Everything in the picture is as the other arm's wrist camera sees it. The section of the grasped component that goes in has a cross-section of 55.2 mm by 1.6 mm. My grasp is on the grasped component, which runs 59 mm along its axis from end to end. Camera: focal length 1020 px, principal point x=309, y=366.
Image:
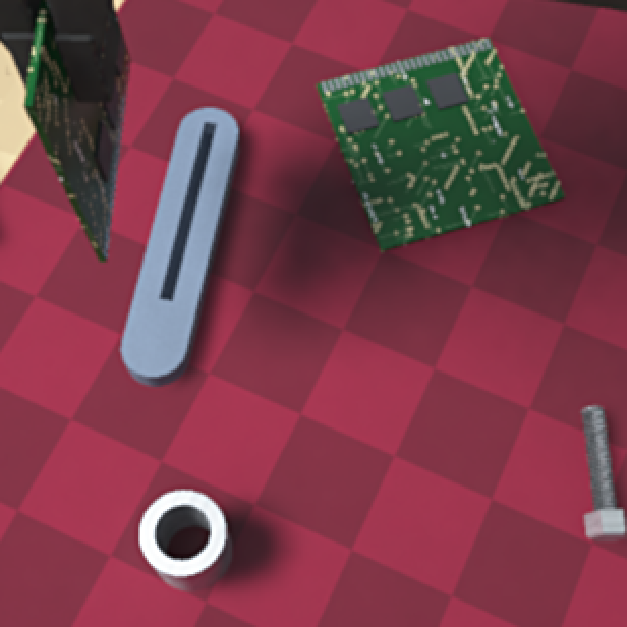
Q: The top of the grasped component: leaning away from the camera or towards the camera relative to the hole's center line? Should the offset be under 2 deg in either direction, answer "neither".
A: neither
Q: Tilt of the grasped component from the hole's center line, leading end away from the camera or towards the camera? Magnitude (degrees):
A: 0 deg
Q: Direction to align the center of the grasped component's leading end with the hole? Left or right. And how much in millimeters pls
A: 14.6 mm right
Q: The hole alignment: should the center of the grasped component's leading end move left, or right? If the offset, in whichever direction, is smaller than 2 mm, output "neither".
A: Right
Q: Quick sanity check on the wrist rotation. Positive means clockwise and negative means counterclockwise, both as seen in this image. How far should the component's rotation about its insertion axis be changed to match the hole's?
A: 8°
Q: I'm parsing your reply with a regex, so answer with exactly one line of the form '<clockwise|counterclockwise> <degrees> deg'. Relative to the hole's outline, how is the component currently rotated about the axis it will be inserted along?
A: counterclockwise 8 deg
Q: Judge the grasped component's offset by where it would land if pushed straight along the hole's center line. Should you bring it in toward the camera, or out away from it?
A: Out away from it
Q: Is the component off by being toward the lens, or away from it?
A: Toward the lens, 8.0 mm.
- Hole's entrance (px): x=189, y=208
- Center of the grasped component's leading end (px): x=116, y=158
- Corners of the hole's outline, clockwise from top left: x=204, y=121, x=217, y=123, x=172, y=301, x=159, y=299
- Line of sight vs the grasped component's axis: 35 deg
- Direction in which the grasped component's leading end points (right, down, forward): [0.03, 0.36, 0.93]
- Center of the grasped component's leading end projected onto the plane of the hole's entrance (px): x=144, y=245
